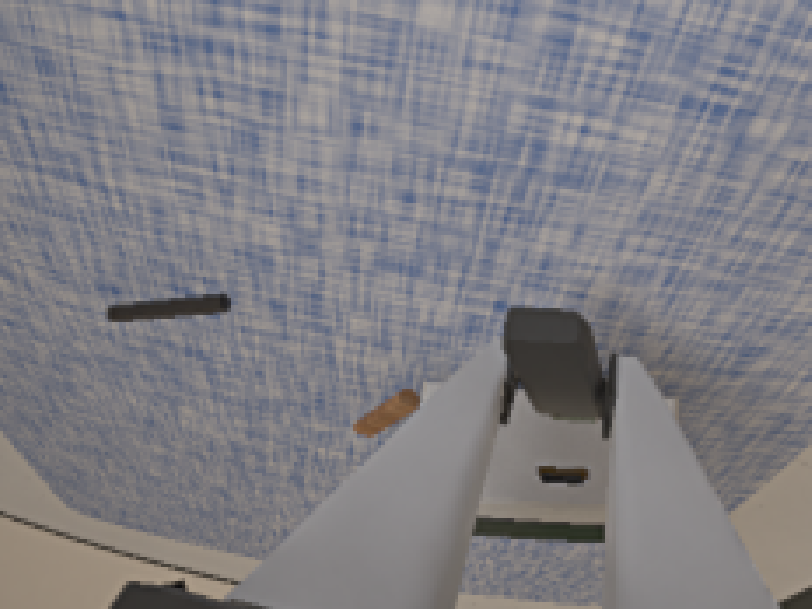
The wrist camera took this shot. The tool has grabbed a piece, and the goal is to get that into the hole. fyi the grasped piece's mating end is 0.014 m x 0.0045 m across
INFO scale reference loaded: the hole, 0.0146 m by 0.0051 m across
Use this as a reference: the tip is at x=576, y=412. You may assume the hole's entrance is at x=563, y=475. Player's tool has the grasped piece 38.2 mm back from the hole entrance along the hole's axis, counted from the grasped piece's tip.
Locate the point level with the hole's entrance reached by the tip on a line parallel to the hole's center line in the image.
x=565, y=473
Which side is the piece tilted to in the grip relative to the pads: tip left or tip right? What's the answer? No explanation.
right
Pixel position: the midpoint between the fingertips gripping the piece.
x=564, y=365
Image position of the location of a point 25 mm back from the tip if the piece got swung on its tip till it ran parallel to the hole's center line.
x=585, y=359
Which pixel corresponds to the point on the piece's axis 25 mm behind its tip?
x=561, y=375
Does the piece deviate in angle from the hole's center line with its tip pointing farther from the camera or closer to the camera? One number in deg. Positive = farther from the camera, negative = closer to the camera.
+10.2
